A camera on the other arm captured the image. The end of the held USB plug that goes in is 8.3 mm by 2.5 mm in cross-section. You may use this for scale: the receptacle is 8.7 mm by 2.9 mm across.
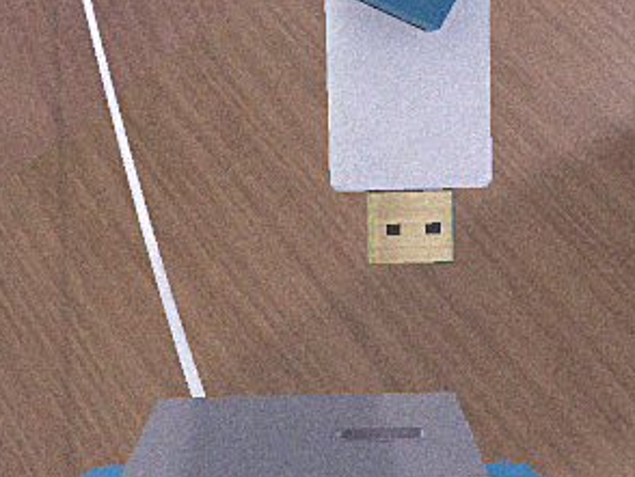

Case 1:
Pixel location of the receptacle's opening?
(380, 433)

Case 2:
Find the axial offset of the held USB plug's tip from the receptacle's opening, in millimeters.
17.3 mm

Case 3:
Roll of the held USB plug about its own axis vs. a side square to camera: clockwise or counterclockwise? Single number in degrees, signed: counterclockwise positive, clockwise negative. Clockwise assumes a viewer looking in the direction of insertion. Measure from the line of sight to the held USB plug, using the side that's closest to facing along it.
10

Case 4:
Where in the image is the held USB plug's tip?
(411, 263)

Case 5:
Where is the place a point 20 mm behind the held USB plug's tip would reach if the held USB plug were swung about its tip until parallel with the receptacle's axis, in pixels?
(411, 44)

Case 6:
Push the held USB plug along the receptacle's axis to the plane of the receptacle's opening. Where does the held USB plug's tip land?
(411, 437)

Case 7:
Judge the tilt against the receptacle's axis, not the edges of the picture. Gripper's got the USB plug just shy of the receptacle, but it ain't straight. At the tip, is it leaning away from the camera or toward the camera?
Toward

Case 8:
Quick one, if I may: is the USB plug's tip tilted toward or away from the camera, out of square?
Toward
